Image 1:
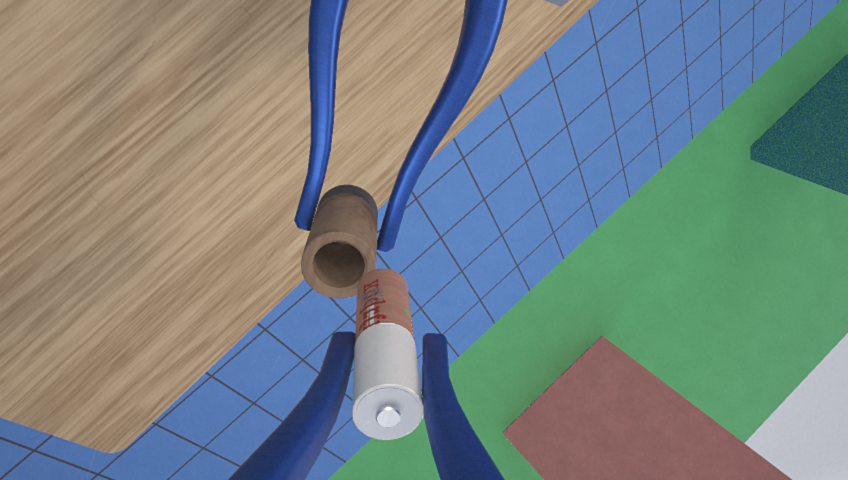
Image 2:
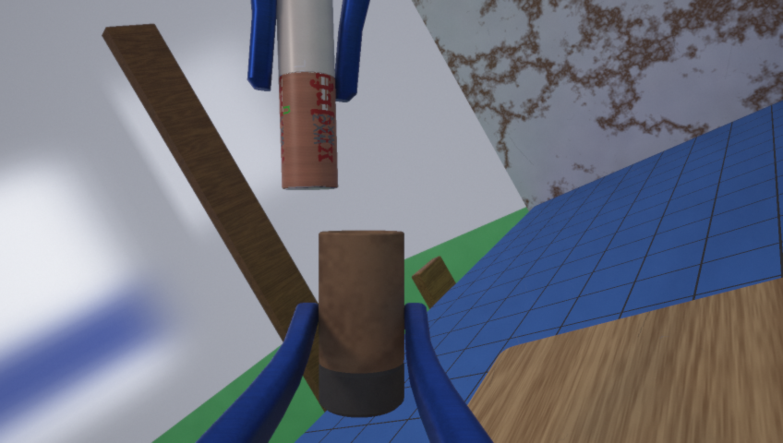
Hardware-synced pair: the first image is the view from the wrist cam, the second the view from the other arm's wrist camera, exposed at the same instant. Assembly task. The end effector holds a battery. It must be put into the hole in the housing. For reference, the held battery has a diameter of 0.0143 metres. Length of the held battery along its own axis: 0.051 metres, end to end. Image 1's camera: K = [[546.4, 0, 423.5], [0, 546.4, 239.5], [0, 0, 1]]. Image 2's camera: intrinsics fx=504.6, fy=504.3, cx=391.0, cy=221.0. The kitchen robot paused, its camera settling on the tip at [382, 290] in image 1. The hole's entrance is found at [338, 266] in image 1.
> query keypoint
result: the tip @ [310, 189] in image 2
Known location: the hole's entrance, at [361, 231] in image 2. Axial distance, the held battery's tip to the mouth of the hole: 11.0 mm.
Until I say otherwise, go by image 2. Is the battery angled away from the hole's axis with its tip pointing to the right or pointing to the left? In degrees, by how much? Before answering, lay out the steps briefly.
Tip at [310, 189]
30 mm back along its center line: [306, 71]
If it were straight, that would be at [310, 71]
The difference has a component of 3.2 px to the left
At about 3.96 px/mm, that's 3.2 / 3.96 = 0.8 mm
Its tail end leans asin(0.8 / 30) = 2° that way, so its tip points to the right
=> 2 degrees right
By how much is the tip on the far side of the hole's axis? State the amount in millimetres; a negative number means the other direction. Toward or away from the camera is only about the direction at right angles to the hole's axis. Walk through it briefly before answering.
Image 2: tip at [310, 189], hole at [361, 231]
Image 1: tip at [382, 290], hole at [338, 266]
Let g be the gap along the axis, d the offset away from image 2's camera, and s the offset to the right in image 2
s ≈ -13.2 mm
In image 2 it looks 11.0 mm out along the axis: 1.0 g + 0.04 d = 11.0
In image 1 it looks 4.6 mm out along the axis: 0.46 g + 0.89 d = 4.6
Solving: g = 11.0 mm, d = -0.5 mm
=> -0.5
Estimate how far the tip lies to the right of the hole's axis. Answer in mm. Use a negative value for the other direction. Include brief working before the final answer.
Tip at [310, 189], hole at [361, 231]
Gap along the axis ≈ 11.0 mm
Pushed straight in, it lands at [310, 232]
Its miss has a component of 51.1 px to the left
Scale that way ≈ 3.88 px/mm
Offset = 51.1 / 3.88 = 13.2 mm
=> -13.2
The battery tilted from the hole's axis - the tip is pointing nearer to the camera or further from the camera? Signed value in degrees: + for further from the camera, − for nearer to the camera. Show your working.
Tip at [310, 189]
30 mm back along its center line: [306, 71]
If it were straight, that would be at [310, 71]
The difference has a component of 0.1 px nearer to the camera
At about 1.1 px/mm, that's 0.1 / 1.1 = 0.1 mm
Its tail end leans asin(0.1 / 30) = 0° that way
=> 0
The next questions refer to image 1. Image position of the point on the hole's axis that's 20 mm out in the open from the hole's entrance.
[332, 301]
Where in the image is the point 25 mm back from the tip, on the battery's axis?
[384, 341]
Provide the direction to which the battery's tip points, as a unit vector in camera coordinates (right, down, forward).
[-0.09, -0.41, 0.91]
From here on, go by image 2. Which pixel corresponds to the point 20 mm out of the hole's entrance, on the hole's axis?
[361, 155]
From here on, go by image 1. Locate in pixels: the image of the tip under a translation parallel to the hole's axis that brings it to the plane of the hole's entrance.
[382, 272]
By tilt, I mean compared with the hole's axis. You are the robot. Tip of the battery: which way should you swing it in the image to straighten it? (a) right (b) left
a
